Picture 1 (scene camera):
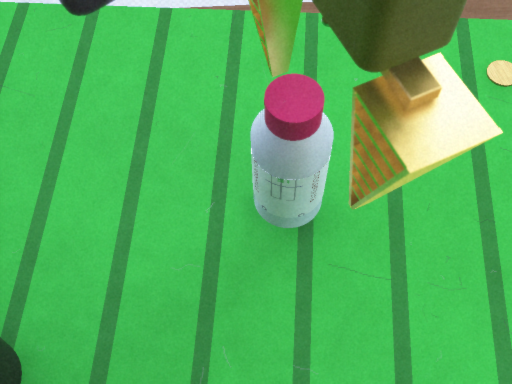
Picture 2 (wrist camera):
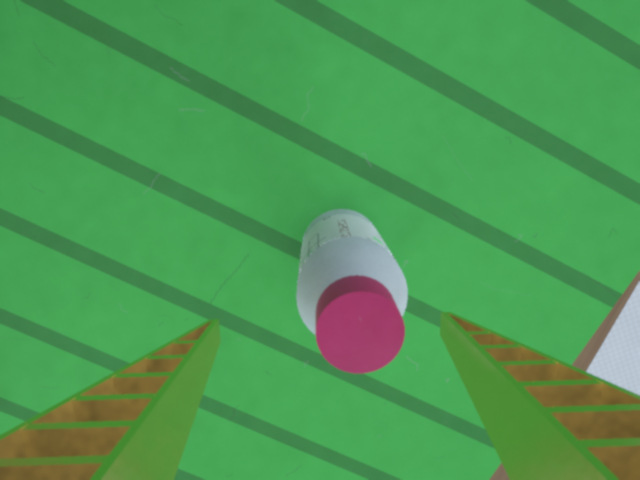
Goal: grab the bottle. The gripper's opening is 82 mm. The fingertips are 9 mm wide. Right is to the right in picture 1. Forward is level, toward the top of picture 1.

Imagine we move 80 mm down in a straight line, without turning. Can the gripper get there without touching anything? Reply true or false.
false
